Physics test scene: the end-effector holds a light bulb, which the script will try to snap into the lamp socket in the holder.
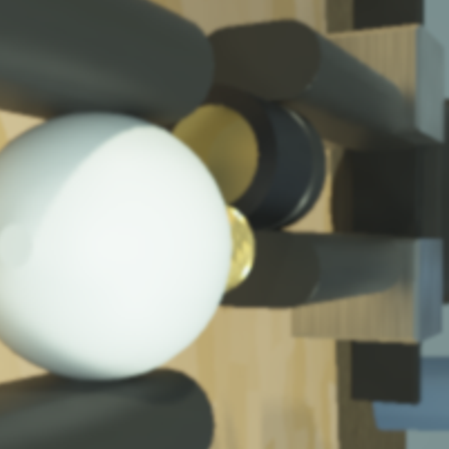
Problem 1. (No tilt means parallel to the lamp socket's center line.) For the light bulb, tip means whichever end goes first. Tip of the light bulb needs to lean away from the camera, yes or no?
No

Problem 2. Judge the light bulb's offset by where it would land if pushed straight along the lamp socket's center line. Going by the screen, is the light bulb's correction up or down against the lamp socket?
The correction is up on the screen.

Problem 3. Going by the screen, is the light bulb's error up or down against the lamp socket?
The error is down on the screen.

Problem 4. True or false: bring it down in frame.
False

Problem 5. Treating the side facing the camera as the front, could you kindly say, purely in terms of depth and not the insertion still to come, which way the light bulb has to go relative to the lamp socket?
Toward the back

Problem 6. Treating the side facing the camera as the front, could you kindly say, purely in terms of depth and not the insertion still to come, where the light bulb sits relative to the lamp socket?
In front of it

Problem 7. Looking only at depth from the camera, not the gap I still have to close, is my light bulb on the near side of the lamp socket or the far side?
It's on the near side.
